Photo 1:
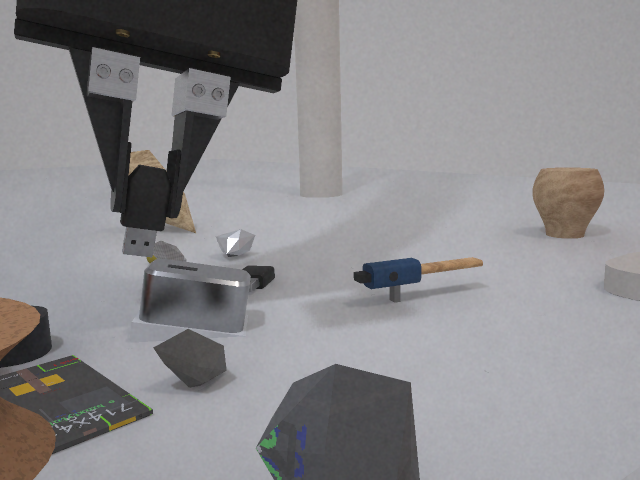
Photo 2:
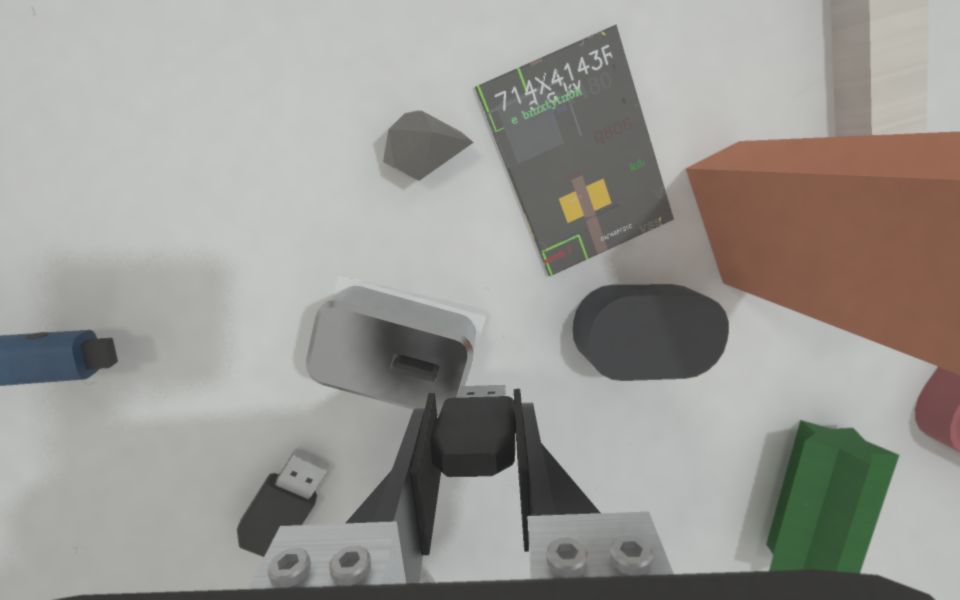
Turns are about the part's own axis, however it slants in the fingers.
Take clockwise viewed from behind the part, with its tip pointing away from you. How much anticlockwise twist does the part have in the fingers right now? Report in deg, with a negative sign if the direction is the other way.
0
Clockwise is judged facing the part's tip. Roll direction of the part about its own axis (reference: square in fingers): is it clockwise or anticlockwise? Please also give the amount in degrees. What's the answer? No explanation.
0°
